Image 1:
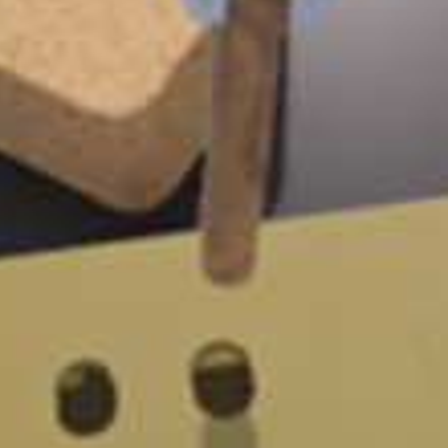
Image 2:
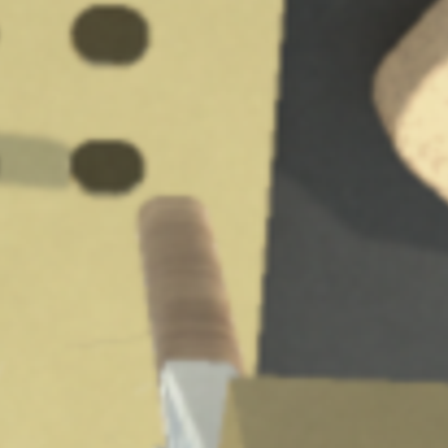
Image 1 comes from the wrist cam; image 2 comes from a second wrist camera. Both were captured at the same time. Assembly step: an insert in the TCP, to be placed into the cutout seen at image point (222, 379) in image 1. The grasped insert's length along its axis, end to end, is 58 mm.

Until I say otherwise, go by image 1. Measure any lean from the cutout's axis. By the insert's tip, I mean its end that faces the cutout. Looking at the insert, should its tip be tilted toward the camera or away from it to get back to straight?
away

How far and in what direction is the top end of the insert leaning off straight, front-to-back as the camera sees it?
6° away from the camera

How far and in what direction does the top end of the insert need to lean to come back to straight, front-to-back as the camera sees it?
6° toward the camera

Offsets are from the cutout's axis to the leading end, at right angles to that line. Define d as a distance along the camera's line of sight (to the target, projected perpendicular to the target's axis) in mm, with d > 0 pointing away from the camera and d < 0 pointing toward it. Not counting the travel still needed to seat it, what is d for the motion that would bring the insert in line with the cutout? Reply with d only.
-9

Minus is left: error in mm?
3 mm

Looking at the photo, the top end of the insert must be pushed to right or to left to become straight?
left

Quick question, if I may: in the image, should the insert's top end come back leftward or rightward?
It should come back 9° leftward.

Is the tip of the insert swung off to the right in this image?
No.
